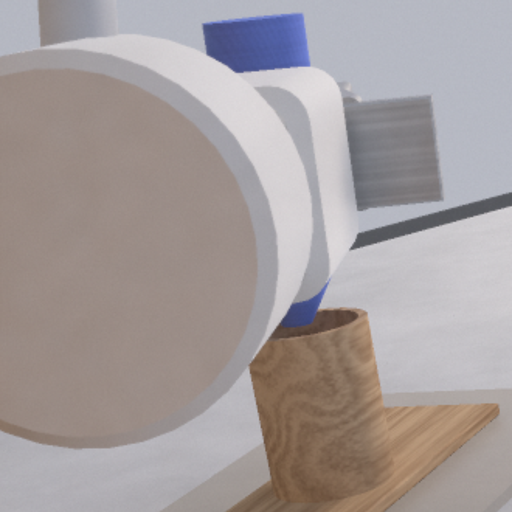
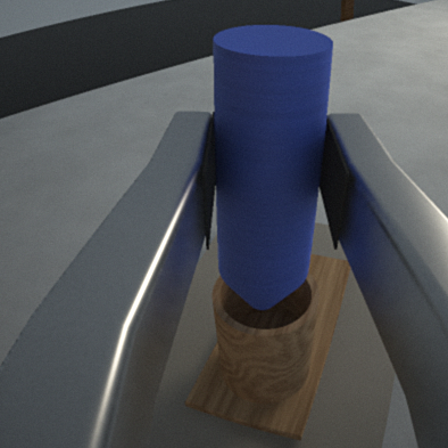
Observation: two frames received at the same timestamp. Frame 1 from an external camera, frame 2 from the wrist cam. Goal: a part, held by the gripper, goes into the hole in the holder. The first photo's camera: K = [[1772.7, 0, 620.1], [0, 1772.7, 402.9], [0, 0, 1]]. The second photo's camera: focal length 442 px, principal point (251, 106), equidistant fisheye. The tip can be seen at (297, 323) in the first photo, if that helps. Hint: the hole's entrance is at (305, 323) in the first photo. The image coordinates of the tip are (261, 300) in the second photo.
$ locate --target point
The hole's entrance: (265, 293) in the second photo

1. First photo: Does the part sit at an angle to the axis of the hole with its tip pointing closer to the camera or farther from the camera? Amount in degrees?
1 degree closer

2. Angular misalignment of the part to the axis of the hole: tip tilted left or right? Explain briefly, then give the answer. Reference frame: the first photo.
Tip at (297, 323)
50 mm back along its center line: (272, 150)
If it were straight, that would be at (264, 152)
The difference has a component of 7.3 px right
At about 3.61 px/mm, that's 7.3 / 3.61 = 2.0 mm
Its back end leans asin(2.0 / 50) = 2° that way, so its tip points left
=> Left

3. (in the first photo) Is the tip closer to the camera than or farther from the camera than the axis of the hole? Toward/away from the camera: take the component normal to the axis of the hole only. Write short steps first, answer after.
The first photo: tip at (297, 323), hole at (305, 323)
The second photo: tip at (261, 300), hole at (265, 293)
Let g be the gap along the axis, d the offset away from the first photo's camera, and s the offset to the right in the first photo
s ≈ -2.2 mm
In the first photo it looks 0.4 mm out along the axis: 0.98 g + 0.21 d = 0.4
In the second photo it looks -2.4 mm out along the axis: 0.65 g + 0.74 d + 0.16 s = -2.4
Solving: g = 1.2 mm, d = -3.9 mm
=> Closer
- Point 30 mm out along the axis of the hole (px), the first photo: (286, 222)
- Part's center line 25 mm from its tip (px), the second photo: (264, 244)
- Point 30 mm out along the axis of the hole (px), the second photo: (266, 227)
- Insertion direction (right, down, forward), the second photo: [0.02, 0.91, 0.42]
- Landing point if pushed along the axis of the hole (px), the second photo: (261, 302)
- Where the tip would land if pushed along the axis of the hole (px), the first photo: (298, 328)
